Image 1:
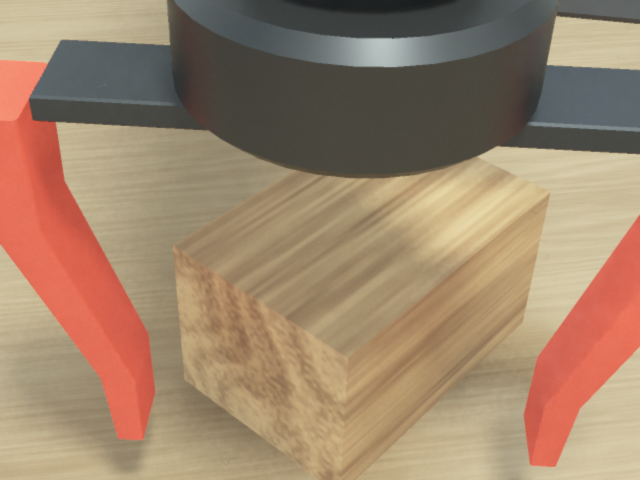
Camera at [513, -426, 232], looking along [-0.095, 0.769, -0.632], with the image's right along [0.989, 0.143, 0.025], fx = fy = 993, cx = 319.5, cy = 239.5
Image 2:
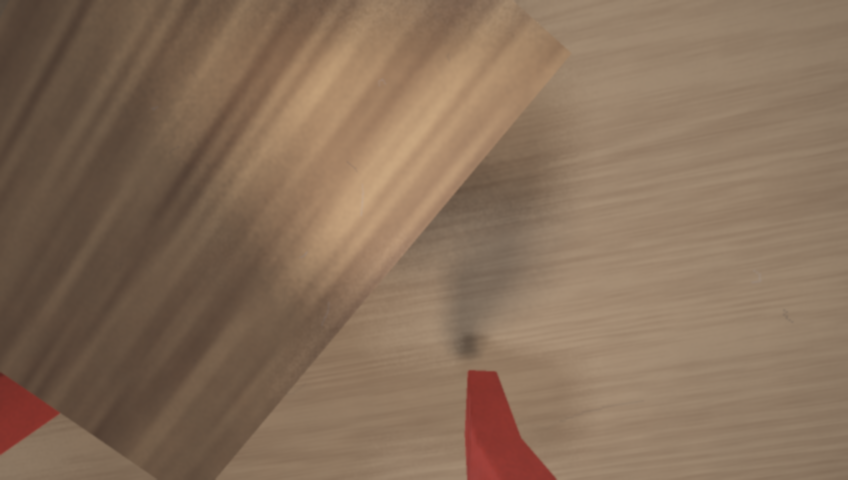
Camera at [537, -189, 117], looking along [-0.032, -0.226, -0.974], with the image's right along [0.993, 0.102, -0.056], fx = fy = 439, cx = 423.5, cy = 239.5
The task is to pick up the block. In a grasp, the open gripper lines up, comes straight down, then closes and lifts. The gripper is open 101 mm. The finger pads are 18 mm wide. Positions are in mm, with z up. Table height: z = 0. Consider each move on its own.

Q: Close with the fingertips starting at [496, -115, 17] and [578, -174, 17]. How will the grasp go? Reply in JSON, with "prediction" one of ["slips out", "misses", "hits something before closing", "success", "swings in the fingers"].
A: {"prediction": "misses"}

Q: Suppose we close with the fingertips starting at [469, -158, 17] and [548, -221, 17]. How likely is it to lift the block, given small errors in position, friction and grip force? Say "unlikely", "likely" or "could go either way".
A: likely

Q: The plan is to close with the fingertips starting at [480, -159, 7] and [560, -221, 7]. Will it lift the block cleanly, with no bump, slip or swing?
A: Yes.

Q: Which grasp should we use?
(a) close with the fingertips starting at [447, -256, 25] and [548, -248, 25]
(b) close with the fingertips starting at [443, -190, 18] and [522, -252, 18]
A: (b)

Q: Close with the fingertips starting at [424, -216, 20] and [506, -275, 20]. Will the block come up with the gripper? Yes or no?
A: No

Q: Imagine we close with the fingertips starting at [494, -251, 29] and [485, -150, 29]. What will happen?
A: A finger hits the block on the way in.
